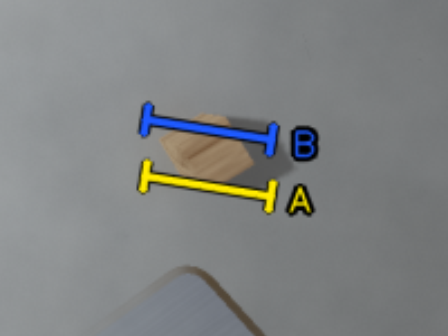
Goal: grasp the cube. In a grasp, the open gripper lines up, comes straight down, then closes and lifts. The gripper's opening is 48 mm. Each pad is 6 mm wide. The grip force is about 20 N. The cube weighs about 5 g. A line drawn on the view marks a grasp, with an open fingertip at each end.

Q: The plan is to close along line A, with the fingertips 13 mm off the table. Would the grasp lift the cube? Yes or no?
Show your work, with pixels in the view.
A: Open fingertips: (145, 176) and (270, 196)
Way in: clear.
The fingers overlap it by 8 mm from their tips.
They meet a corner or a slope.
That's too steep for friction to hold.
Answer: No
